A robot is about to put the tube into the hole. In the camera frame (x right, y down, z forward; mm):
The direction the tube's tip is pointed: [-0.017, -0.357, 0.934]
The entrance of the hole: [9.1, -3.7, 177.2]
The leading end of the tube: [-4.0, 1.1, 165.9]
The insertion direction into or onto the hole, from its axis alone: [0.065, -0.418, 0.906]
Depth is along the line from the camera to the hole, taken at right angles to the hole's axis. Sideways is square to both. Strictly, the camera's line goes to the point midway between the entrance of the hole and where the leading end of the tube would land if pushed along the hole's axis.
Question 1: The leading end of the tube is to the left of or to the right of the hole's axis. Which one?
left

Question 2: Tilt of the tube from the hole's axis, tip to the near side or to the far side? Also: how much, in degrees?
4 degrees to the far side

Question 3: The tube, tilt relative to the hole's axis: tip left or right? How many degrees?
4 degrees left
